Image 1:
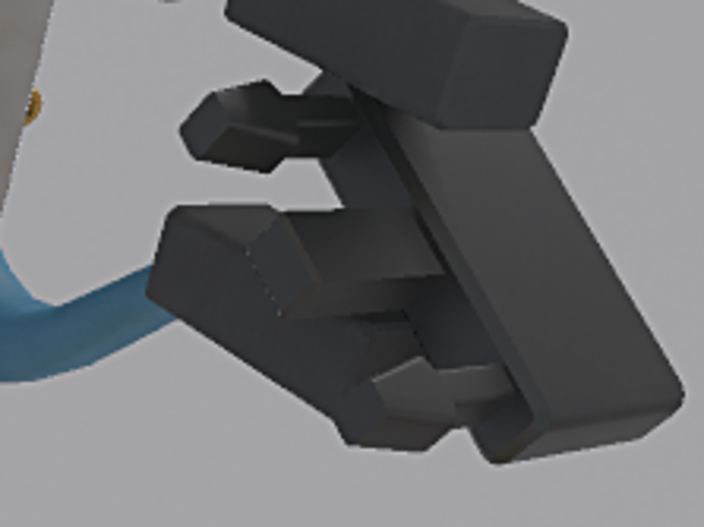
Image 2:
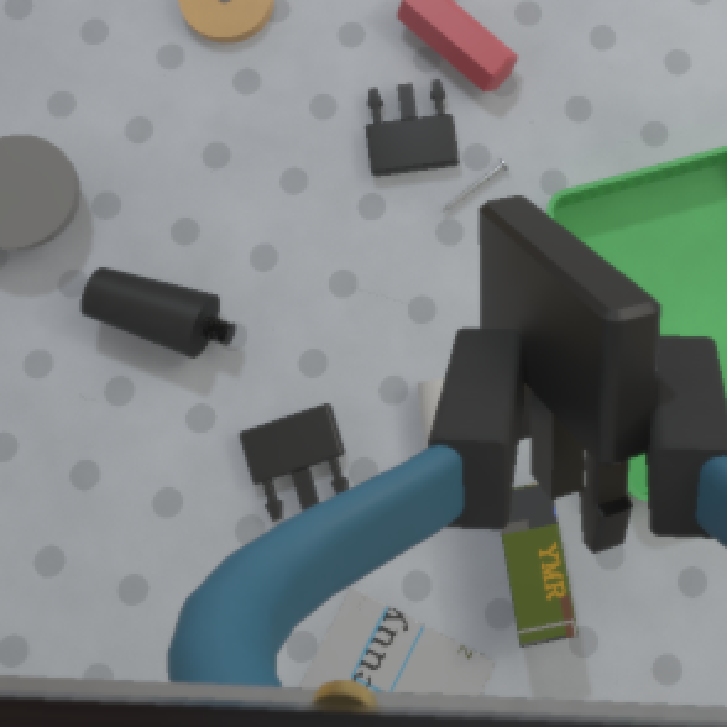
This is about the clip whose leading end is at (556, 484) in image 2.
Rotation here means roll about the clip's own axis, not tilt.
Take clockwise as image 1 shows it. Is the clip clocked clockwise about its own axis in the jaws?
Yes
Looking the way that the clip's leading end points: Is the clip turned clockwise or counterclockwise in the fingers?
Counterclockwise
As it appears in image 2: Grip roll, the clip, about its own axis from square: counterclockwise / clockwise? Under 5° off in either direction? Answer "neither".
Counterclockwise
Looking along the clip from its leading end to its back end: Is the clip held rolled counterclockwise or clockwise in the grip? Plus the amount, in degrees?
Clockwise, 30°
